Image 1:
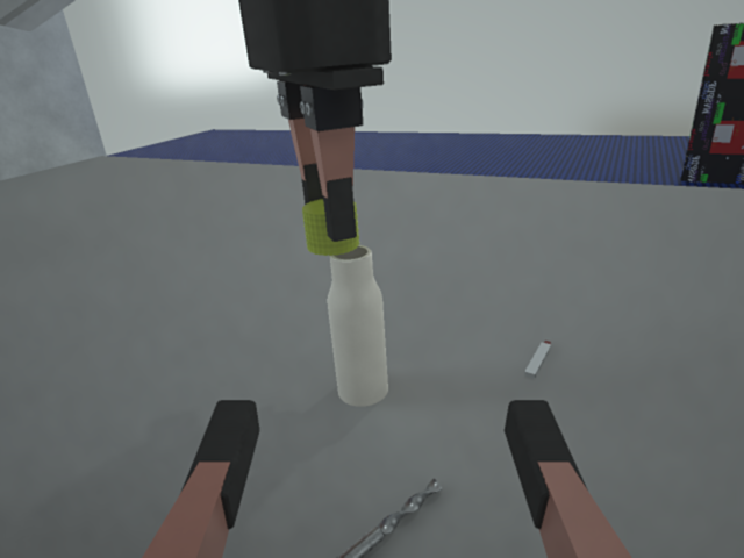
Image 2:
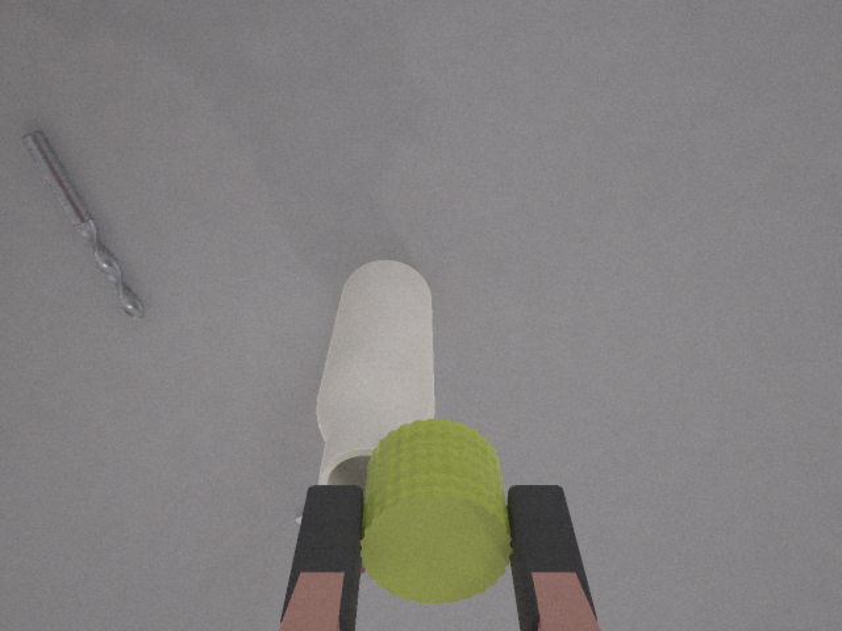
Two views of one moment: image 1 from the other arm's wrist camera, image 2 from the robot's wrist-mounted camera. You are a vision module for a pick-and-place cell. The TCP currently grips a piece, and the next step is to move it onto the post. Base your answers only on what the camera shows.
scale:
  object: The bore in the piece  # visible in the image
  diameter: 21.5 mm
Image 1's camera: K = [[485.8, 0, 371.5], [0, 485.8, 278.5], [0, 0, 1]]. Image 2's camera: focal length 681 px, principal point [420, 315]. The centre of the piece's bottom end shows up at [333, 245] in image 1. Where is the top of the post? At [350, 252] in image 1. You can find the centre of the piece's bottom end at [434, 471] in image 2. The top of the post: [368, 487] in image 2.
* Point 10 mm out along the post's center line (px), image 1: [348, 233]
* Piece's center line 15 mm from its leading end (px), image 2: [435, 526]
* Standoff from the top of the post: 0.1 mm
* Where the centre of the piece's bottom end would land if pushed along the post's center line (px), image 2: [433, 471]
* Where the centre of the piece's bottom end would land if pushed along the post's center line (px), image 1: [333, 245]

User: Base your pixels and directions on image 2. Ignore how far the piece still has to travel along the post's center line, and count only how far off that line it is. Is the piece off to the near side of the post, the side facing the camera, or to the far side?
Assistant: near

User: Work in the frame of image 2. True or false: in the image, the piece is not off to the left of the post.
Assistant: True

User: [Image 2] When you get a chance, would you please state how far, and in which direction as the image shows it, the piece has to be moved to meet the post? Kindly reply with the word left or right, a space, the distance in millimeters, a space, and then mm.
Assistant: left 13.5 mm

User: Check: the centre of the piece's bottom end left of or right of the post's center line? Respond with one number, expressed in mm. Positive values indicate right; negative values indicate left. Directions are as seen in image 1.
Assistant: -8.2

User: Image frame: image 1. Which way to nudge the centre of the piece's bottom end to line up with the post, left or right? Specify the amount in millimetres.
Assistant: 8.2 mm right

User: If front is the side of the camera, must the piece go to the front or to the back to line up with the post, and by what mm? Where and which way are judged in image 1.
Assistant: To the front, 11.7 mm.
